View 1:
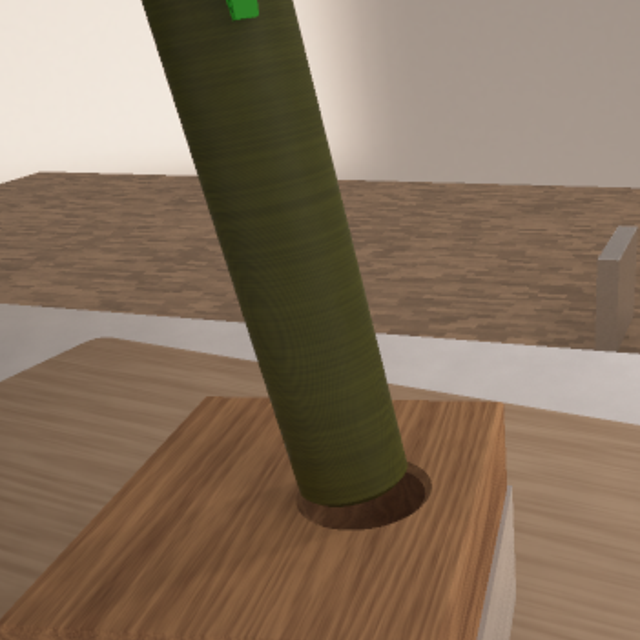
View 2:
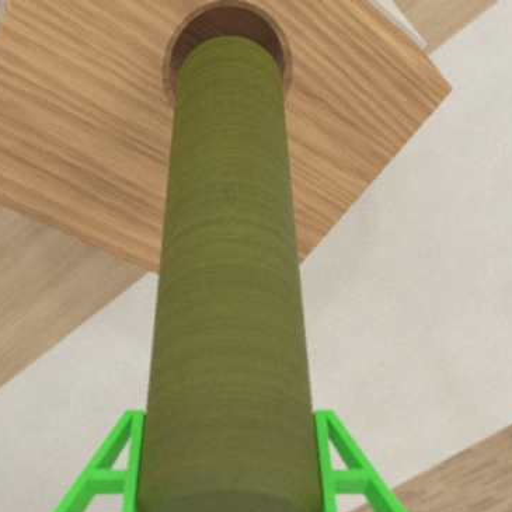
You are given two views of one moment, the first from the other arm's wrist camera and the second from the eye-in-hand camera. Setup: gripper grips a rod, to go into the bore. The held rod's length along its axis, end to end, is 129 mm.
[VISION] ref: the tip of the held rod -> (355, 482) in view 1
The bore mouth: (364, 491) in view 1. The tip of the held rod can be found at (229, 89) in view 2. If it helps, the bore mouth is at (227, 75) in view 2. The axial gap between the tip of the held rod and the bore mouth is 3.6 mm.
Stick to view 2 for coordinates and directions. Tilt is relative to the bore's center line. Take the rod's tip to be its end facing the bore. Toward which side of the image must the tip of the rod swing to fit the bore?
Left
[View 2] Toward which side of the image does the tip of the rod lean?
Right
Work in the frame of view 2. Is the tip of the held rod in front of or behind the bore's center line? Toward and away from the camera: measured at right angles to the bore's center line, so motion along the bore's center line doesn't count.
behind
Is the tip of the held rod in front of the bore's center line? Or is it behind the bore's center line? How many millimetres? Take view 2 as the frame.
2.0 mm behind
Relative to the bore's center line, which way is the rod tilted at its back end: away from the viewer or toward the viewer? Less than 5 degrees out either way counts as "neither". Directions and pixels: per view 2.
neither
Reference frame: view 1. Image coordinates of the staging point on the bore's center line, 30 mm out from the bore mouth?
(350, 391)
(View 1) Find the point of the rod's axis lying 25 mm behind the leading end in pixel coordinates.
(331, 397)
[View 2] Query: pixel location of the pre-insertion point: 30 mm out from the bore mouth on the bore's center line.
(240, 127)
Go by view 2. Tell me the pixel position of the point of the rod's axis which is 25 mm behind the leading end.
(229, 141)
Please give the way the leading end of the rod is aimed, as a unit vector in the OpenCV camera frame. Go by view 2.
[0.00, -0.83, 0.56]
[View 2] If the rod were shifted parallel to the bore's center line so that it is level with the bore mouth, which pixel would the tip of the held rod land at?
(228, 83)
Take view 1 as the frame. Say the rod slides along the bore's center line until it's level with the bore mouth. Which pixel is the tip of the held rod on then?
(357, 493)
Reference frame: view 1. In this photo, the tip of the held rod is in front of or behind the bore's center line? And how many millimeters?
0.5 mm in front
